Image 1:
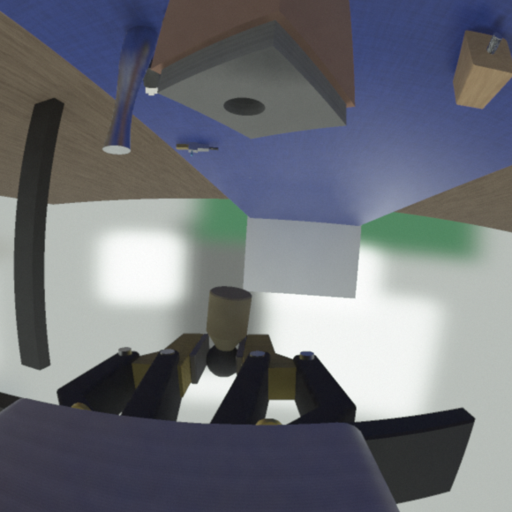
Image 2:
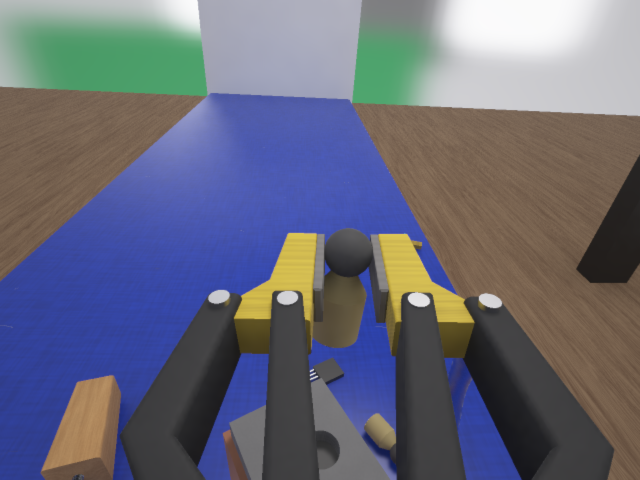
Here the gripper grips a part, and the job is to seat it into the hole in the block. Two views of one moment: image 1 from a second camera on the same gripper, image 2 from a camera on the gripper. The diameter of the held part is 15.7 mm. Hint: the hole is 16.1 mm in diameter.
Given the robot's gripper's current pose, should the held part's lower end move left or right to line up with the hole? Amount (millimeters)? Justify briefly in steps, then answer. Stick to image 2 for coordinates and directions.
Leading end at x=333, y=332, hole at x=321, y=449
Gap along the axis ≈ 71.2 mm
Pushed straight in, it lands at x=321, y=449
Its miss has a component of 0.2 px left
Scale that way ≈ 2.35 px/mm
Offset = 0.2 / 2.35 = 0.1 mm
Answer: Right, 0.1 mm
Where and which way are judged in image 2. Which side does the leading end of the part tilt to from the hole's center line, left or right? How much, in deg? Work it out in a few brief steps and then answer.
Leading end at x=333, y=332
30 mm back along its center line: x=349, y=247
If it were straight, that would be at x=341, y=255
The difference has a component of 7.4 px right
At about 3.59 px/mm, that's 7.4 / 3.59 = 2.1 mm
Its back end leans asin(2.1 / 30) = 4° that way, so its leading end points left
Answer: Left, 4°
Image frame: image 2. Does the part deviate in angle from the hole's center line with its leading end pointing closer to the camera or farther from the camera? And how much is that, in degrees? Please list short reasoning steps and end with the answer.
If it were straight, the part would be seen about 43° from end-on
It's seen about 53° from end-on
Its back end leans 53 - 43 = 10° farther from the camera, so its leading end points closer to the camera
Answer: Closer, 10°
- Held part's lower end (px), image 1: x=231, y=292
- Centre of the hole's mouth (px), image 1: x=244, y=107
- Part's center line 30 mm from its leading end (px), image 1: x=223, y=363
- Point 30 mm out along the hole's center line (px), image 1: x=238, y=179
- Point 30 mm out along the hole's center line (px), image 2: x=325, y=408
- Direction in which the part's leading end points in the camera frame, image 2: [-0.14, 0.91, 0.39]
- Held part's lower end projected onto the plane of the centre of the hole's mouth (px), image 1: x=244, y=107
